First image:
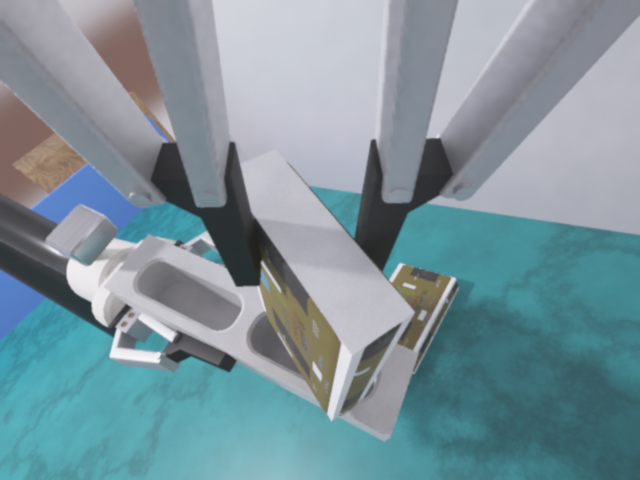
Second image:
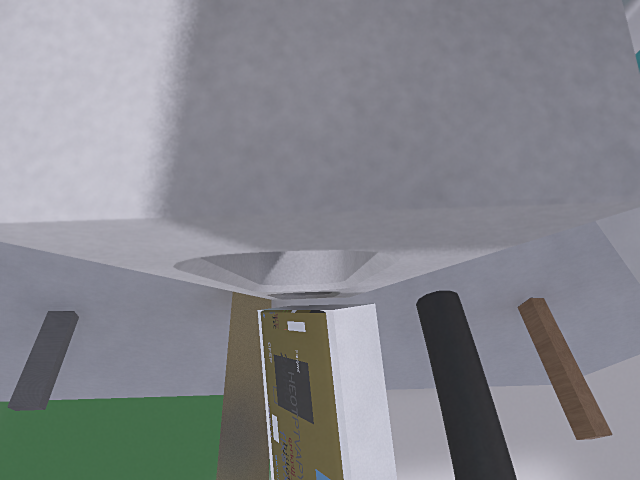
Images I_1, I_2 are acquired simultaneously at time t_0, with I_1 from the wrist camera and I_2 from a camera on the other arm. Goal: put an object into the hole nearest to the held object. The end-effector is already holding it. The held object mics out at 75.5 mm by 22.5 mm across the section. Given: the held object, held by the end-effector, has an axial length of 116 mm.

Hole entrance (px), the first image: [311, 352]
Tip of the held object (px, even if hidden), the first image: [310, 350]
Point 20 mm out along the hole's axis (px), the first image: [307, 343]
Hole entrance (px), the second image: [306, 296]
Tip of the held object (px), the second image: [306, 307]
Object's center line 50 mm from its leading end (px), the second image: [317, 417]
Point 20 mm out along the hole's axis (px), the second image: [307, 339]
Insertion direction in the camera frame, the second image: [-0.04, -0.98, 0.19]
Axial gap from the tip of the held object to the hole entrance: 5 mm
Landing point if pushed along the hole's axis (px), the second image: [306, 296]
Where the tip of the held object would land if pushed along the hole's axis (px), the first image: [311, 352]

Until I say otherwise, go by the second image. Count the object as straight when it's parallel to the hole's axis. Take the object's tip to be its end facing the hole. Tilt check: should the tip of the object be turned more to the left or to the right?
right

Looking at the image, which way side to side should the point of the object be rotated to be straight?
Right

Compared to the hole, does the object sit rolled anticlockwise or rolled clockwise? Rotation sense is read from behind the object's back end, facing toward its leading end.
Clockwise

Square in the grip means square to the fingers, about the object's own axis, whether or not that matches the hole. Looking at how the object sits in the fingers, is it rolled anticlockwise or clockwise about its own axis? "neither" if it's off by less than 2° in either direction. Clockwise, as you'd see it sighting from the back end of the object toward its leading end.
Anticlockwise

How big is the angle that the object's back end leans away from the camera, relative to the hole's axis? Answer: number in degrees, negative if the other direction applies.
3

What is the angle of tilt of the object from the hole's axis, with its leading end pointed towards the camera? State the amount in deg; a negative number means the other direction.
3

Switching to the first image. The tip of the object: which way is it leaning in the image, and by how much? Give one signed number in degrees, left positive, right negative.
5°

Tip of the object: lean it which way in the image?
Right
